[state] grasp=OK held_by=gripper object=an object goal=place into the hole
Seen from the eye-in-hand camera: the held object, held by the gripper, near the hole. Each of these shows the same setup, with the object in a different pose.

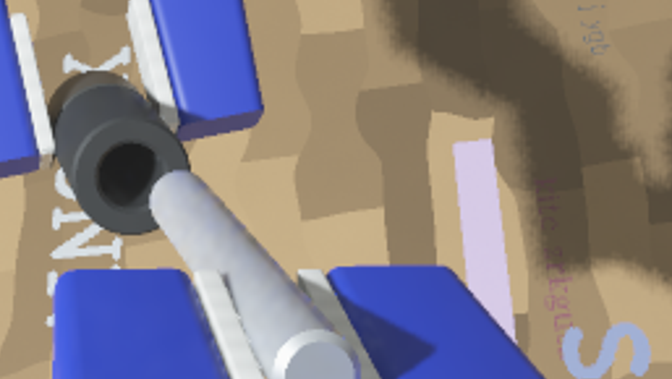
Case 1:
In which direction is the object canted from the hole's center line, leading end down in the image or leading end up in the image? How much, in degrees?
down, 1°
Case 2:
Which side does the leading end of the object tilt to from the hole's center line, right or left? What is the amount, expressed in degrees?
0°
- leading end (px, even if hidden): [179, 200]

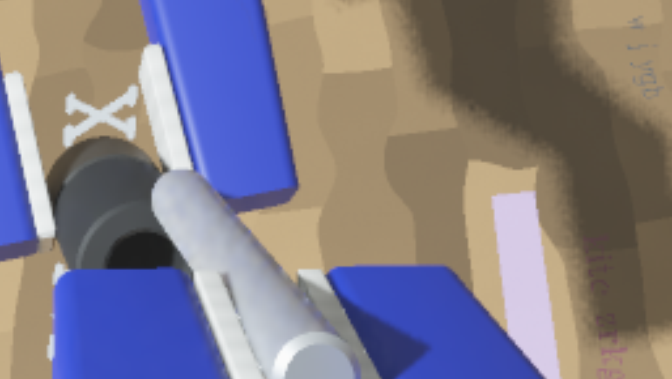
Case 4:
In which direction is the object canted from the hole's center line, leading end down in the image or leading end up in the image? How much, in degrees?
0°
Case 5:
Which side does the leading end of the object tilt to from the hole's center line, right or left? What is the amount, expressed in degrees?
0°
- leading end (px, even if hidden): [181, 197]

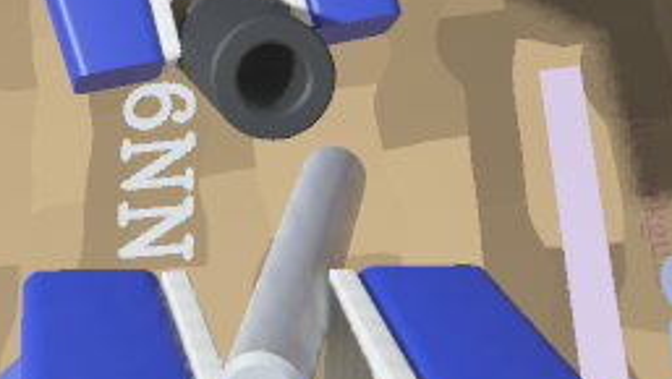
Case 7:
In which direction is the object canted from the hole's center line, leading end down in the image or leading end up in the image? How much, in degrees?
up, 3°
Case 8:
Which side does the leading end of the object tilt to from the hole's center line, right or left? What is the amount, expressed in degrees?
right, 20°
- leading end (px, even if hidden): [334, 174]

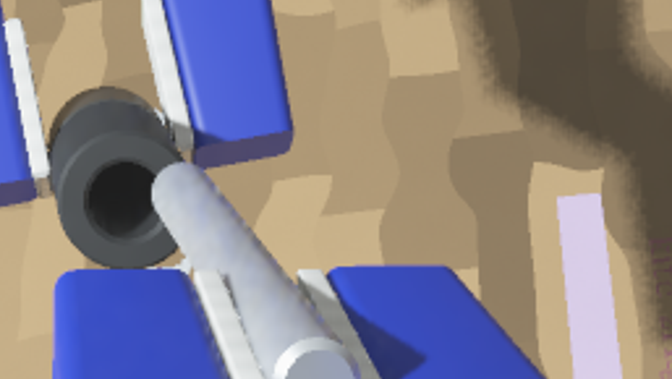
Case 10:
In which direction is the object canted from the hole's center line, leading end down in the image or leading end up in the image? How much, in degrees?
up, 3°
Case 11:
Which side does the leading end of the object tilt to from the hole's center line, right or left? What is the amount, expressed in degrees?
left, 4°
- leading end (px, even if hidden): [181, 192]

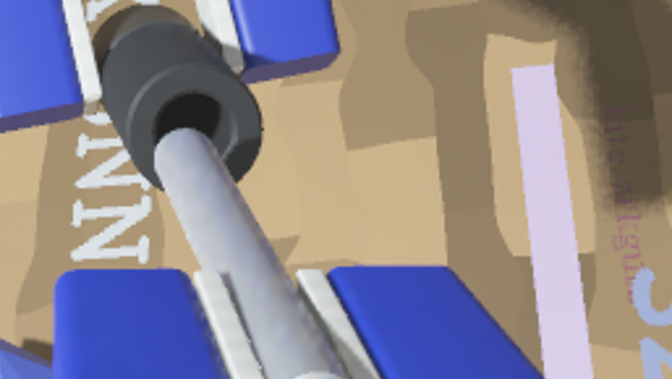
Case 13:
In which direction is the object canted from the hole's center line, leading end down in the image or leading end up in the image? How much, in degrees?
up, 4°
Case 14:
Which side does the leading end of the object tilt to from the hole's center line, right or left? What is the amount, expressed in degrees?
0°
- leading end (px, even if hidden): [183, 156]

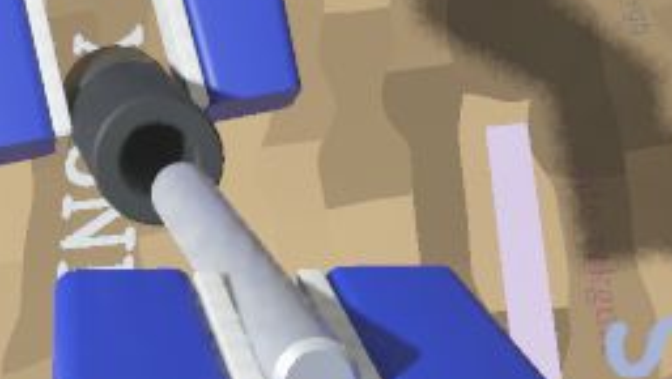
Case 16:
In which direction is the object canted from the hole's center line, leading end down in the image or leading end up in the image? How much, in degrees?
0°
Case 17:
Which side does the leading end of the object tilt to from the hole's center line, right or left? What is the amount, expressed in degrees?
0°
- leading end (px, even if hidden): [181, 192]

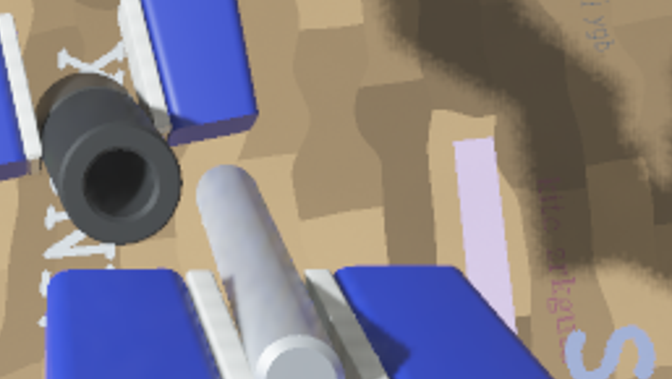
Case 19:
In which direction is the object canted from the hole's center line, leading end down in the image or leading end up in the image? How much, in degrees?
0°
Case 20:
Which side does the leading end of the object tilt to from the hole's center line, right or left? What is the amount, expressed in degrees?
right, 6°
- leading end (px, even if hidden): [226, 193]

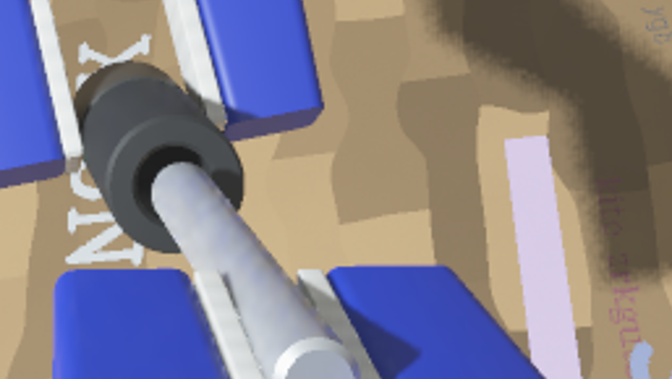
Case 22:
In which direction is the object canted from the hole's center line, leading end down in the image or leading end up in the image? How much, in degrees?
0°
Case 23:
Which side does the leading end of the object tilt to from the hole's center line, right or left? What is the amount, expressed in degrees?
0°
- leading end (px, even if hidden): [181, 192]
